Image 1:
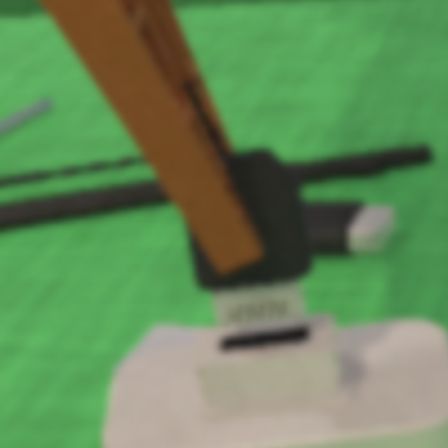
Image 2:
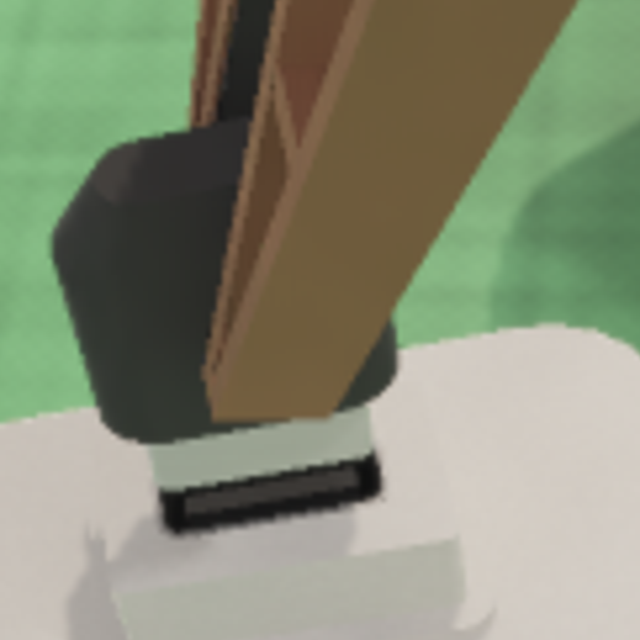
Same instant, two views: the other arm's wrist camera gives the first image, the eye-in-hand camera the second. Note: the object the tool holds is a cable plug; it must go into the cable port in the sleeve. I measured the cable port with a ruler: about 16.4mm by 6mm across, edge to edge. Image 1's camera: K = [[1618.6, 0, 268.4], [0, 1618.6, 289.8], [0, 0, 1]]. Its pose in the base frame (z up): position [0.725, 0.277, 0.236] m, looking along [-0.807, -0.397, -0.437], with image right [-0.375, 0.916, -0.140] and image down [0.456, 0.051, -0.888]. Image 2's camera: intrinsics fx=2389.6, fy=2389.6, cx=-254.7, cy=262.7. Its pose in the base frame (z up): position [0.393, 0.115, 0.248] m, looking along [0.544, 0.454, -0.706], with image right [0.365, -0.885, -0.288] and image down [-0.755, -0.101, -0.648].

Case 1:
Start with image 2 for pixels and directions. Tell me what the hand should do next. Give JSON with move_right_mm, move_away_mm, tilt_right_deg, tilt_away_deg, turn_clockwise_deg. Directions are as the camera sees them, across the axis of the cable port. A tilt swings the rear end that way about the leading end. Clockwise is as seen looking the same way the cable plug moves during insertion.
{"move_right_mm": -0.1, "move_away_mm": 0.0, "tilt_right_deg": 0, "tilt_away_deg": 0, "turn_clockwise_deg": 0}
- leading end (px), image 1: (260, 315)
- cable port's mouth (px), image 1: (265, 339)
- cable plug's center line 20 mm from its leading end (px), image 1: (244, 214)
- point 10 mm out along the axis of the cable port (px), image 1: (257, 290)
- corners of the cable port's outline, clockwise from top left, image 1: (220, 337), (309, 326), (310, 341), (220, 352)
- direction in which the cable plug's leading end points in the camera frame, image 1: [0.14, 0.89, 0.44]
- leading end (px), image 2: (260, 445)
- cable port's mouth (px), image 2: (268, 485)
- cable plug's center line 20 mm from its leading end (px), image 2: (220, 269)
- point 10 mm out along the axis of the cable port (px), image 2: (250, 403)
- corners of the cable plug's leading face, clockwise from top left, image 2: (148, 435), (364, 396), (378, 456), (157, 495)
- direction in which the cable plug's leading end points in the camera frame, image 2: [0.29, 0.65, 0.71]
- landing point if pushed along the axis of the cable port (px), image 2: (269, 485)
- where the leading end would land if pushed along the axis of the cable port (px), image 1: (264, 339)
